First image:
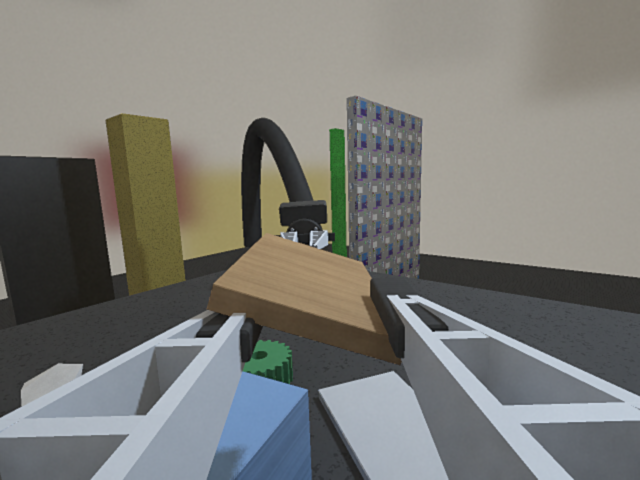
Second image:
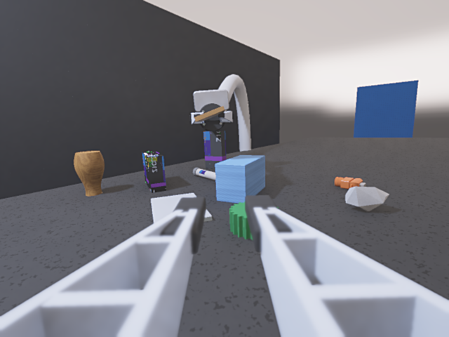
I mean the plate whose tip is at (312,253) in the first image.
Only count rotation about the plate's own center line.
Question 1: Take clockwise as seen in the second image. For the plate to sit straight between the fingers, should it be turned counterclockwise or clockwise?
clockwise
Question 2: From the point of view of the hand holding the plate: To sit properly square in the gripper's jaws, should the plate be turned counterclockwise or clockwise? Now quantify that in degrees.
counterclockwise, 19°
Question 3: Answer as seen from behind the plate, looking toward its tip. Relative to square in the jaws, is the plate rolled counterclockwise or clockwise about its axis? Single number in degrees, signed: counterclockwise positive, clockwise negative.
-19
